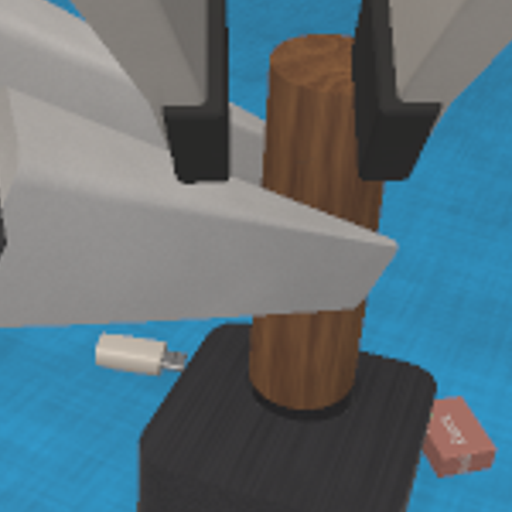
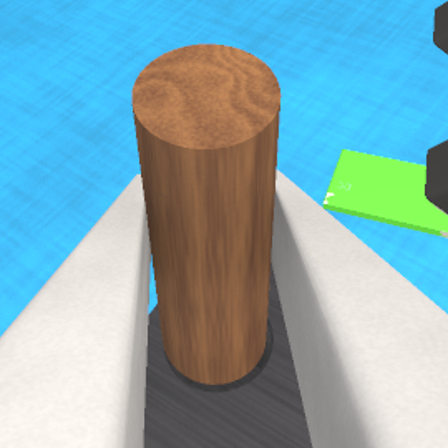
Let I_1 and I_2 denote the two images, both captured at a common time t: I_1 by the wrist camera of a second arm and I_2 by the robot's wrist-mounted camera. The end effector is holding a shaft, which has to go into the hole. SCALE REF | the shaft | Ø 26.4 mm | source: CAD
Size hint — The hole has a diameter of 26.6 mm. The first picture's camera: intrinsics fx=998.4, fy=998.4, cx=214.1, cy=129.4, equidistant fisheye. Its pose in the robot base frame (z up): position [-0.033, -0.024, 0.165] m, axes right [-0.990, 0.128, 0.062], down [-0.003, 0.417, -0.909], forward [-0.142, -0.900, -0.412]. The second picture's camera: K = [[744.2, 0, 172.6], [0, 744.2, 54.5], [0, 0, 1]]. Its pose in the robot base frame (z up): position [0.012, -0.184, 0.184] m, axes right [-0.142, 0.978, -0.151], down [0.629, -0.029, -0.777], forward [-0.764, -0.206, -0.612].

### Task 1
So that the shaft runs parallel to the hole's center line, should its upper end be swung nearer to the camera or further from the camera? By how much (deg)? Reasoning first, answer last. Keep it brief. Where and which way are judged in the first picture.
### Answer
Bottom at [301, 371]
50 mm back along its center line: [320, 207]
If it were straight, that would be at [325, 194]
The difference has a component of 12.1 px nearer to the camera
At about 2.11 px/mm, that's 12.1 / 2.11 = 5.7 mm
Its upper end leans asin(5.7 / 50) = 7° that way, so its bottom points further from the camera
Answer: further, 7°
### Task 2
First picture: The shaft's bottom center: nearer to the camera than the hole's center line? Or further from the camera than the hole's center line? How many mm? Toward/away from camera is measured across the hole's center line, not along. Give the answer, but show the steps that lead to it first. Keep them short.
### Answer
The first picture: bottom at [301, 371], hole at [303, 384]
The second picture: bottom at [213, 332], hole at [217, 338]
Let g be the gap along the axis, d the offset away from the first picture's camera, and s the offset to the right in the first picture
s ≈ -0.9 mm
In the first picture it looks 3.2 mm out along the axis: 0.78 g + 0.62 d = 3.2
In the second picture it looks -0.7 mm across the axis (right is positive): -0.84 d + 0.54 s = -0.7
Solving: g = 3.9 mm, d = 0.3 mm
Answer: further, 0.3 mm
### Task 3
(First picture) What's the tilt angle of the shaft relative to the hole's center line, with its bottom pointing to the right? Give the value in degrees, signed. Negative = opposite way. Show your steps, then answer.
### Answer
Bottom at [301, 371]
50 mm back along its center line: [320, 207]
If it were straight, that would be at [325, 194]
The difference has a component of 3.2 px to the left
At about 4.52 px/mm, that's 3.2 / 4.52 = 0.7 mm
Its upper end leans asin(0.7 / 50) = 1° that way, so its bottom points to the right
Answer: 1
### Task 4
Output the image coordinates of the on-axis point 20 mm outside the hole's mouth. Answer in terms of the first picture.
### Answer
[312, 319]
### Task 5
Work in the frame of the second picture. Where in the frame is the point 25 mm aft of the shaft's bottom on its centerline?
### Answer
[212, 279]
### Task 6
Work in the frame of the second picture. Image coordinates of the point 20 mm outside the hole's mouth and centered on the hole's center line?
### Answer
[208, 293]
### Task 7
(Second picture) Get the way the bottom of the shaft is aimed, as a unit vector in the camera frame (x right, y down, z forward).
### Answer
[0.05, 0.75, 0.66]
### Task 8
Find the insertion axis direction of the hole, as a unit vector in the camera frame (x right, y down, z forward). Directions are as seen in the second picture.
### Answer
[0.15, 0.78, 0.61]
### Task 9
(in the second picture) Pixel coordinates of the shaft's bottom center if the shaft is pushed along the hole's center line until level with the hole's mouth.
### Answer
[215, 341]
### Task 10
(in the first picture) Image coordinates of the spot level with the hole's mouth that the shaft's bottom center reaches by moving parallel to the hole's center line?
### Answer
[300, 383]
